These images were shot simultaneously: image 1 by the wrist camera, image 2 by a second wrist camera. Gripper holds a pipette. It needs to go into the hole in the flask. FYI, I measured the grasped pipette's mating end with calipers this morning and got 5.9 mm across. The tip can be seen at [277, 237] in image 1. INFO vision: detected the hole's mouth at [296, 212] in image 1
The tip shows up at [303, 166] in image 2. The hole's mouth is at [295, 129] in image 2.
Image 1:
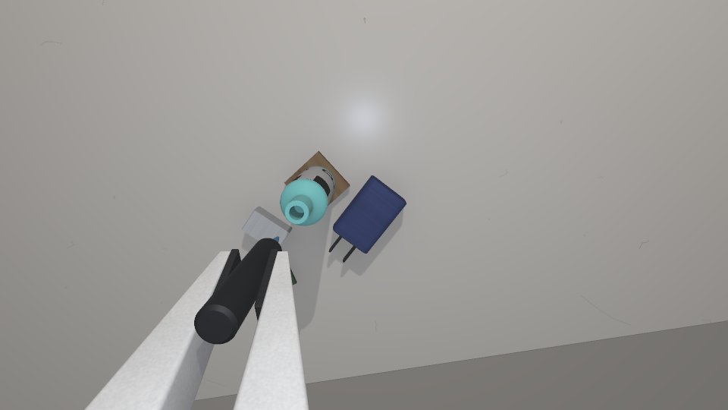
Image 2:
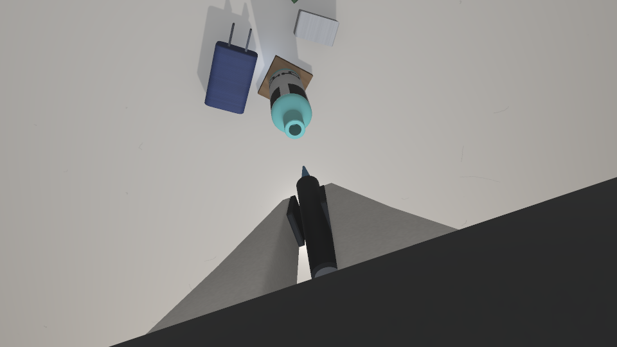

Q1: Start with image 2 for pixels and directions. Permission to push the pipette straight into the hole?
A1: Yes. It's lined up and straight, so slide it straight in.
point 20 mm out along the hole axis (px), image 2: [298, 144]
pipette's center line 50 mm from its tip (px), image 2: [318, 235]
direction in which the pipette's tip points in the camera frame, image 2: [-0.12, -0.51, 0.85]
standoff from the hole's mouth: 44 mm
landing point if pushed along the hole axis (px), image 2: [295, 129]
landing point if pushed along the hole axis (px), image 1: [296, 212]
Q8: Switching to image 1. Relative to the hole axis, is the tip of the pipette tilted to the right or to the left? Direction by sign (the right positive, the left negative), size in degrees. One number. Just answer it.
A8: 0
